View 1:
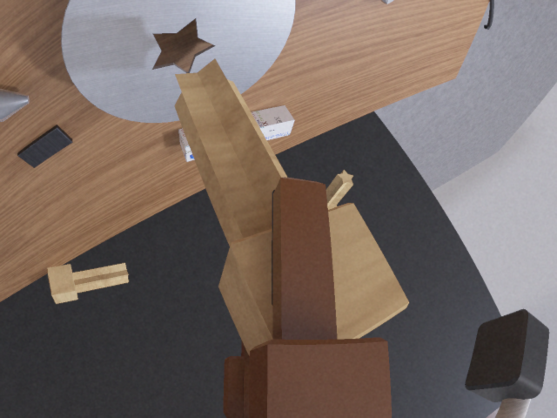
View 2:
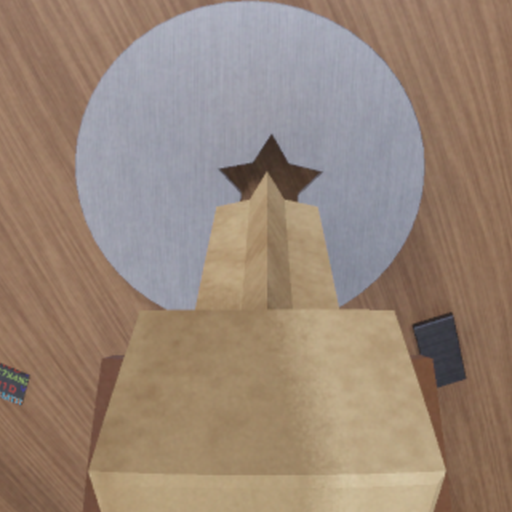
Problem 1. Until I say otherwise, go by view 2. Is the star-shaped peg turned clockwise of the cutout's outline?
No.
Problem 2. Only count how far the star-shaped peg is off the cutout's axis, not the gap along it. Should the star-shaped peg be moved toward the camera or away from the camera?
away from the camera
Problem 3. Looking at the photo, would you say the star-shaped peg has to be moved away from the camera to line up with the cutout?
Yes
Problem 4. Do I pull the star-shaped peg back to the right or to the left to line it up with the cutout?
right
